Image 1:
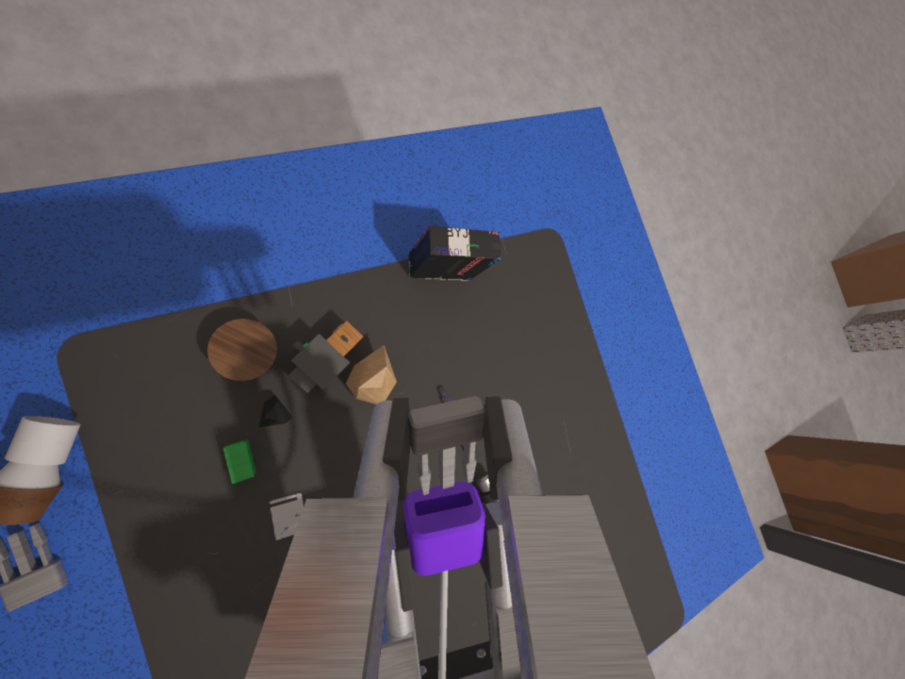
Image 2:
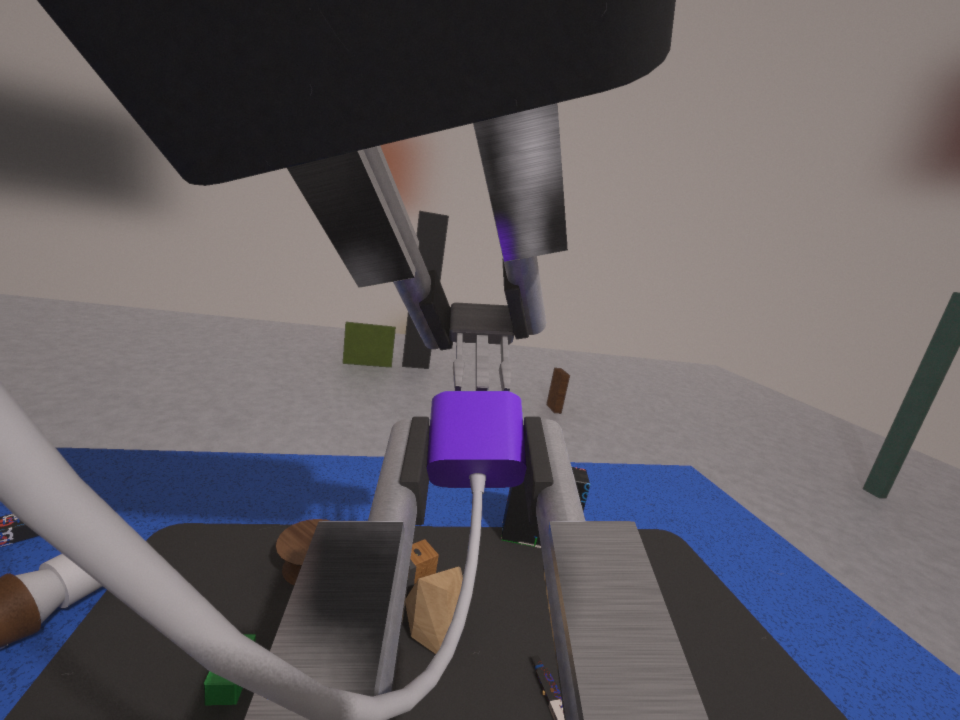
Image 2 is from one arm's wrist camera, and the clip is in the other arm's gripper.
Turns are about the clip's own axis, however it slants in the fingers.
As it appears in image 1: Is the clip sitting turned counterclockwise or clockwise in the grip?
Counterclockwise
